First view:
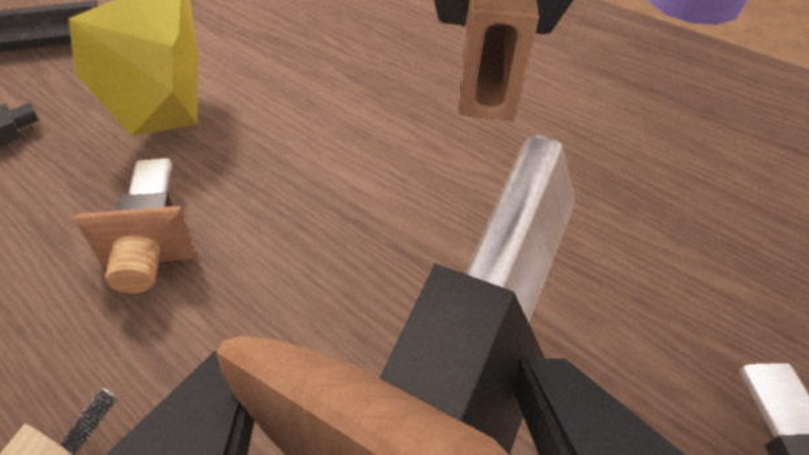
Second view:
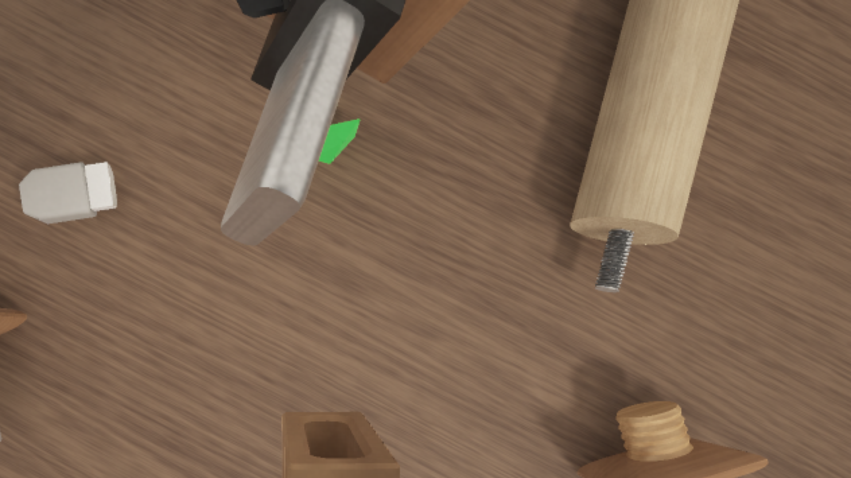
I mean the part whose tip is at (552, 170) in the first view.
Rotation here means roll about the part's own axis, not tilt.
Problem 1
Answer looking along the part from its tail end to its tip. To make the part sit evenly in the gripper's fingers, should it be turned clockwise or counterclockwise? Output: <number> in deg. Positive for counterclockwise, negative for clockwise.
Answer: -27
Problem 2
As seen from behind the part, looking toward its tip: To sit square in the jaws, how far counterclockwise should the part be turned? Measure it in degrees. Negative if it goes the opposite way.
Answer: -27
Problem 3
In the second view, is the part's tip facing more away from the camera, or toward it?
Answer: toward
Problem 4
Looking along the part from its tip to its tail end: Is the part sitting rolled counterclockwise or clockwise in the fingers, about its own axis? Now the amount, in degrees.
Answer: 27° clockwise
